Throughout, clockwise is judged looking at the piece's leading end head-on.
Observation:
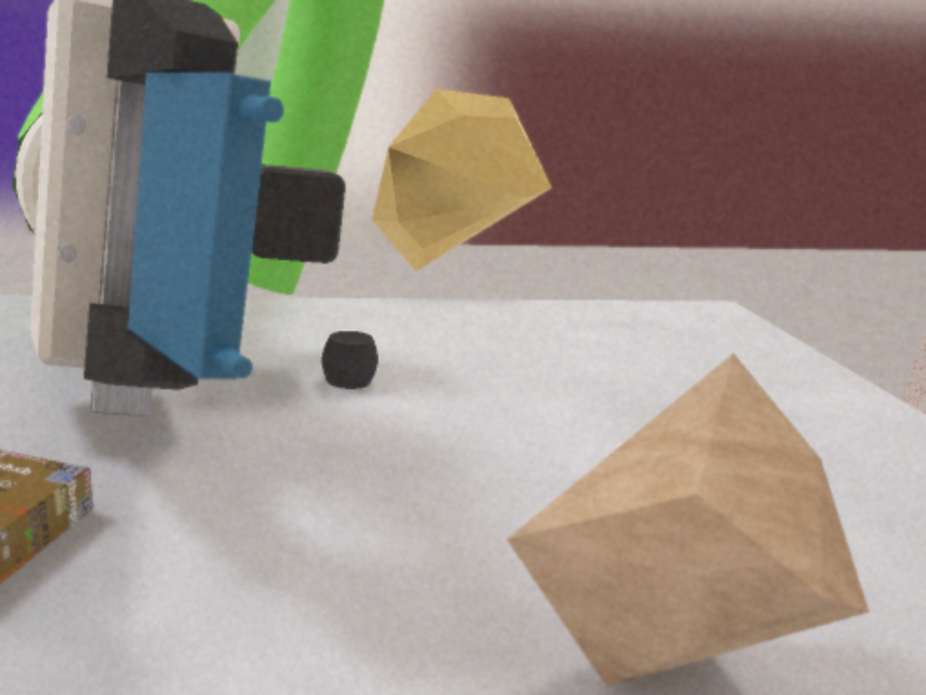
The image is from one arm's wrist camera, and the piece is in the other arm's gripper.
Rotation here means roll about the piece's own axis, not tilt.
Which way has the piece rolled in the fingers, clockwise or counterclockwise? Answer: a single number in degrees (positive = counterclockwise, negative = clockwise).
2
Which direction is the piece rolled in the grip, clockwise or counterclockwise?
Counterclockwise
